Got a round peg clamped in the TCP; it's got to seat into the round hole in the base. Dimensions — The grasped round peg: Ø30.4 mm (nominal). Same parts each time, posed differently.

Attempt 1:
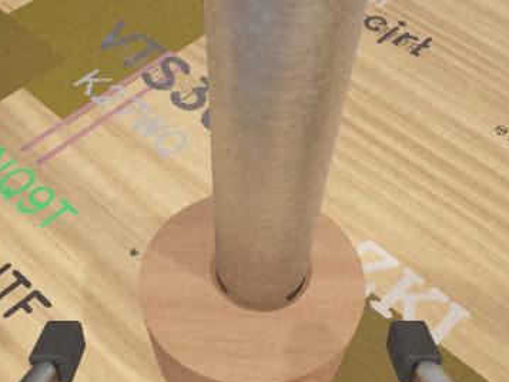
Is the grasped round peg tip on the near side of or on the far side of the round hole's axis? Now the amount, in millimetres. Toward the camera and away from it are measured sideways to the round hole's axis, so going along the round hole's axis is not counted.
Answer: 0.0 mm

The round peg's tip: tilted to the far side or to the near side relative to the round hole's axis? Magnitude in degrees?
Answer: 0 degrees

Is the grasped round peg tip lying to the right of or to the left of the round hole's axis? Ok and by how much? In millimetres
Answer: 0.0 mm

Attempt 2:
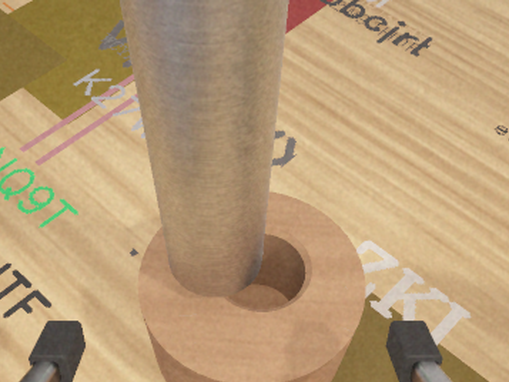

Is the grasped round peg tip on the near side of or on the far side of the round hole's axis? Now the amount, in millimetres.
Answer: 1.2 mm to the near side

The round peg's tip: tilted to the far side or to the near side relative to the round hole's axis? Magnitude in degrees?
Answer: 2 degrees to the far side

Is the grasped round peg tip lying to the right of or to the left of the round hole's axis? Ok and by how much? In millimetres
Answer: 15.1 mm left

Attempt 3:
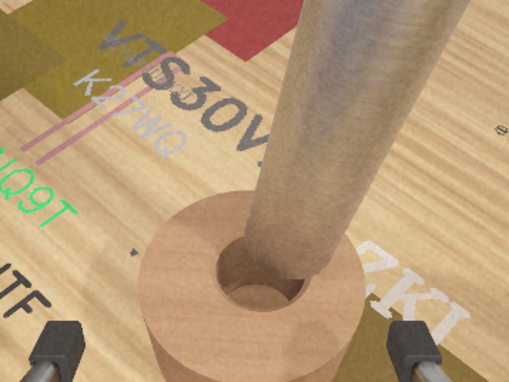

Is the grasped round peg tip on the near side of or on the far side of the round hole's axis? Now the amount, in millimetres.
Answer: 7.9 mm to the far side

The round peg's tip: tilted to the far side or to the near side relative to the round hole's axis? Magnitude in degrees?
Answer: 0 degrees

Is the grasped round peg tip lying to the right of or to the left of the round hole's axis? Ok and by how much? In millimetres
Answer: 8.3 mm right

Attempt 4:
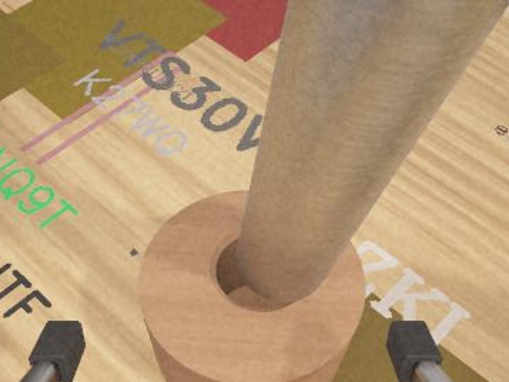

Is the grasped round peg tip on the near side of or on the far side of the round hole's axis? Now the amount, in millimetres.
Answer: 0.1 mm to the near side

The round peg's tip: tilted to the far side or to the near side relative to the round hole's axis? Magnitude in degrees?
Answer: 10 degrees to the far side

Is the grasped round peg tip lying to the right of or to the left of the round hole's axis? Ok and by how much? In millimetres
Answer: 6.7 mm right

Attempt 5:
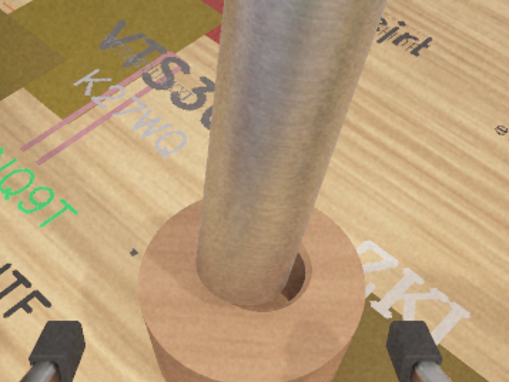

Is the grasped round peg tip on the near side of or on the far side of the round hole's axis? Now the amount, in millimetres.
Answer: 4.8 mm to the near side

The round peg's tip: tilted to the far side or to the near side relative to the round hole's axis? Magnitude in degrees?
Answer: 5 degrees to the near side

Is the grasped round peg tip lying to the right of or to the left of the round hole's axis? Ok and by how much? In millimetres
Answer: 5.9 mm left

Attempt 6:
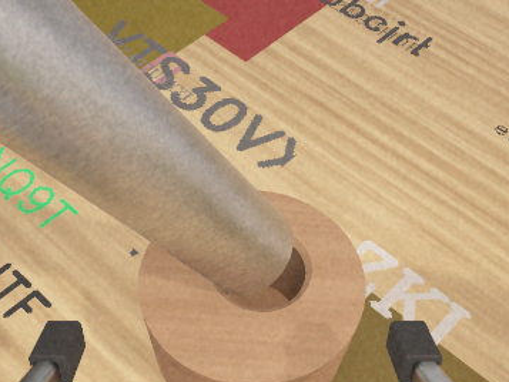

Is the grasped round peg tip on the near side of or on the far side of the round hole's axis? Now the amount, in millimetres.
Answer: 0.0 mm

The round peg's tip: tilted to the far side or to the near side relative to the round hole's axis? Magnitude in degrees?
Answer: 9 degrees to the far side

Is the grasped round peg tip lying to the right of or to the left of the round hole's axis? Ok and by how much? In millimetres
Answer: 3.6 mm left

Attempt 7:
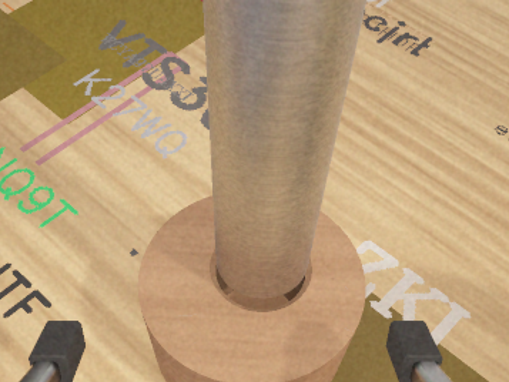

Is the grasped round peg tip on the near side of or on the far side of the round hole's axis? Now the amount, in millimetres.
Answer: 0.0 mm

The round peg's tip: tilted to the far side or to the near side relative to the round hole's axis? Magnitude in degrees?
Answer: 0 degrees

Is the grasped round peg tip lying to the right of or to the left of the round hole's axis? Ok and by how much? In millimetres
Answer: 0.1 mm right

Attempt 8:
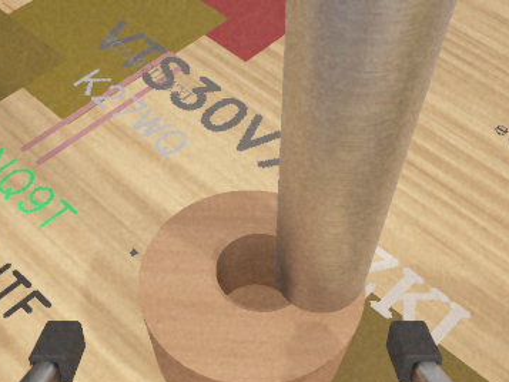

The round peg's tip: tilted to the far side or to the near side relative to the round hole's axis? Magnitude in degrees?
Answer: 0 degrees

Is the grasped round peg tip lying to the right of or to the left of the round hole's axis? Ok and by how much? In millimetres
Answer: 19.8 mm right
